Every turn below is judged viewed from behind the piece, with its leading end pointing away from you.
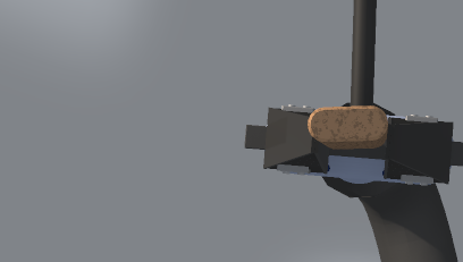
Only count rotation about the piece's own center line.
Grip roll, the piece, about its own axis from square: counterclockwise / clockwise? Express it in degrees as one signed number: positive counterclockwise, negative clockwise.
-6

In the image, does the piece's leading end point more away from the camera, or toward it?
toward
